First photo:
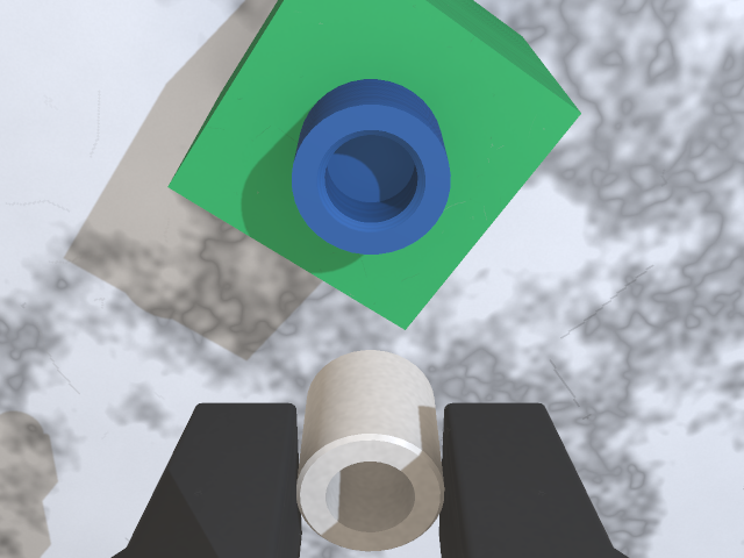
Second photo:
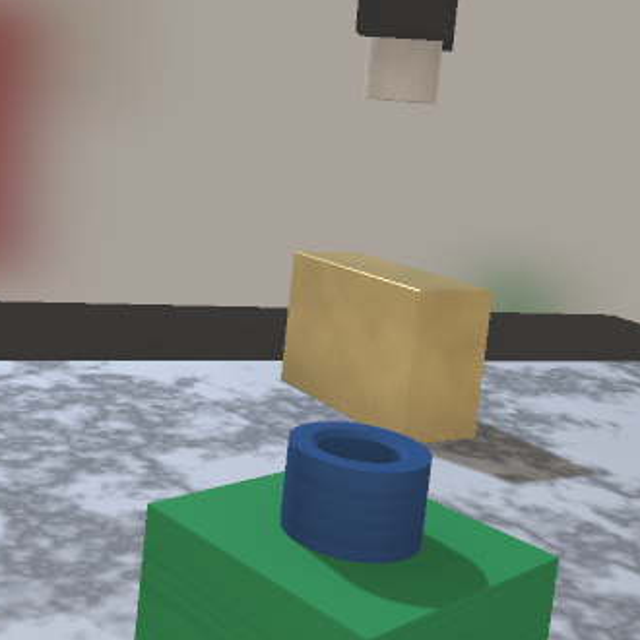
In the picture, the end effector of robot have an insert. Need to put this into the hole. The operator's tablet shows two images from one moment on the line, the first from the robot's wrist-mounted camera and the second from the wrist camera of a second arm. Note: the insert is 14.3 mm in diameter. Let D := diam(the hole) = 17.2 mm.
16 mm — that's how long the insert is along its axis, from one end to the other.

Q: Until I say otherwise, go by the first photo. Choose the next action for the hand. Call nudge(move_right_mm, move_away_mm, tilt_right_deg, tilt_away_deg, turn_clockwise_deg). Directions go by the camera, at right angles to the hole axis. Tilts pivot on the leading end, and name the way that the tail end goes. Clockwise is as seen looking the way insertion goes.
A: nudge(0.4, 0.0, 0, 1, 0)
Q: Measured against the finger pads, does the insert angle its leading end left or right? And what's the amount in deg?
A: 0°
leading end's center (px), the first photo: (370,405)
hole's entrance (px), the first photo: (371,182)
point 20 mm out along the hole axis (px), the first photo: (371,225)
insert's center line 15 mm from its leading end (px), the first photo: (370,493)
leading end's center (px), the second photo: (399,100)
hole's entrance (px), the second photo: (359,445)
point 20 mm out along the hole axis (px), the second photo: (370,349)
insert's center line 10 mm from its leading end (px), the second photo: (404,50)
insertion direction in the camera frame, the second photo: [-0.10, 0.99, 0.08]
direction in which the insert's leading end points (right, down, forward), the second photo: [-0.08, 0.99, 0.09]
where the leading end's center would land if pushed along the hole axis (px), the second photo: (359,445)
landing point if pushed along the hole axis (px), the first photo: (368,182)
